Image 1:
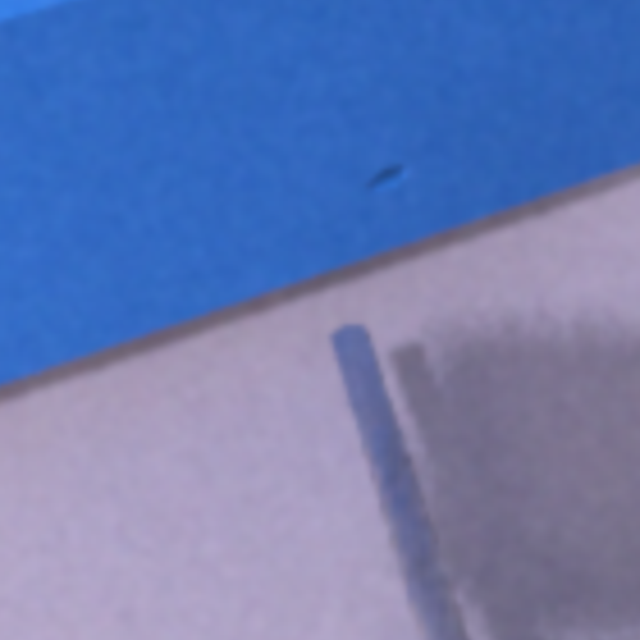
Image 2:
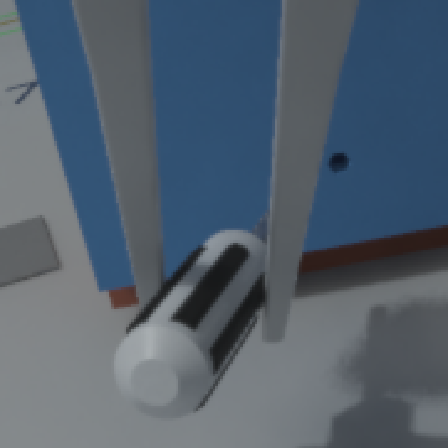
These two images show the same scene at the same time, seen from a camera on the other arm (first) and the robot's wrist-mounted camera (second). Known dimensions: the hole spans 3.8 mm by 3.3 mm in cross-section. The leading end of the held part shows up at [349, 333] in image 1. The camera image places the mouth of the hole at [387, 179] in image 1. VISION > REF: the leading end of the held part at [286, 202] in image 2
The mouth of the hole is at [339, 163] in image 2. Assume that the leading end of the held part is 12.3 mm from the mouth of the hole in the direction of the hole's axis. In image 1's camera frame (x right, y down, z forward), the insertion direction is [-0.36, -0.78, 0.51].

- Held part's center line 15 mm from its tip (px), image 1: [399, 494]
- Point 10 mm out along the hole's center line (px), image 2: [343, 188]
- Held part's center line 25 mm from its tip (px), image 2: [253, 248]
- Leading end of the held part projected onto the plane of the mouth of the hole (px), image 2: [283, 172]
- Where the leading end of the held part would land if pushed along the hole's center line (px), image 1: [287, 210]

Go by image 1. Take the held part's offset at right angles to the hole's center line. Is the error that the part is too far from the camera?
No

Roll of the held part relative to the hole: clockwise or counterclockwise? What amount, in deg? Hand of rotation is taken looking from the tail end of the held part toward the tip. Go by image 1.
Hard to tell from this view: probably between 13° clockwise and 17° counterclockwise. A closer look or another angle would help.

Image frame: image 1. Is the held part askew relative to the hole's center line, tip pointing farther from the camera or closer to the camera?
Farther

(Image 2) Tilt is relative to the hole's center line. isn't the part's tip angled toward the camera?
no

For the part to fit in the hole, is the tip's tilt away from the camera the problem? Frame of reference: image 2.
Yes
